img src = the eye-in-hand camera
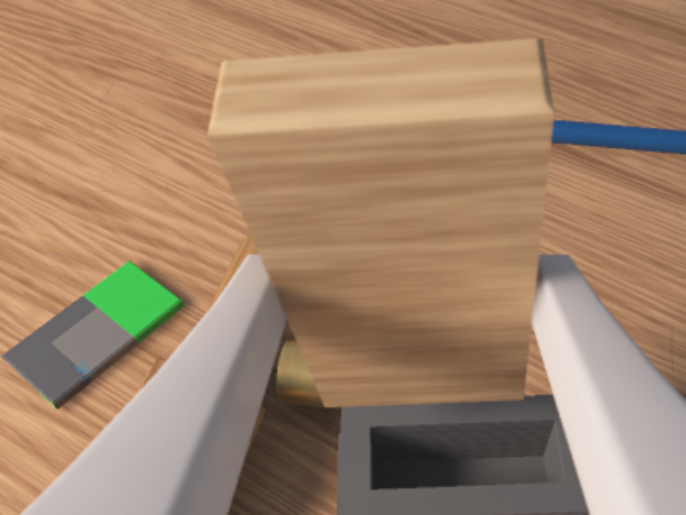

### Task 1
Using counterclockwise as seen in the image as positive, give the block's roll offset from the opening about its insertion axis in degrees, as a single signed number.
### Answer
-2

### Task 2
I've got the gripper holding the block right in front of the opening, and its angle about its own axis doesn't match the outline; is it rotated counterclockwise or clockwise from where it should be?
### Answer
It's rotated 2° clockwise from where it should be.

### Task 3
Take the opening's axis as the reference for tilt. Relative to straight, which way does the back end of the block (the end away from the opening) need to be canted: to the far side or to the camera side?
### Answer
Far side

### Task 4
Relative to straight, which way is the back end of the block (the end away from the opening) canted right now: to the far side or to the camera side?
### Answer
Camera side

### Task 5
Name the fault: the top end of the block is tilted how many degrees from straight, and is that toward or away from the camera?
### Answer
5 degrees toward the camera

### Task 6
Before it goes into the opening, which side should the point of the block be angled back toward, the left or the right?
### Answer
It should be angled back toward the left.

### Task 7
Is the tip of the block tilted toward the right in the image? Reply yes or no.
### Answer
yes

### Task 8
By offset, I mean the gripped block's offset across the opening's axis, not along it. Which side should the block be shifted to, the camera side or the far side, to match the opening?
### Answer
The camera side, 6 mm.

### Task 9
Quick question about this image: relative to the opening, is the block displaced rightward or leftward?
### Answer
It's displaced leftward.
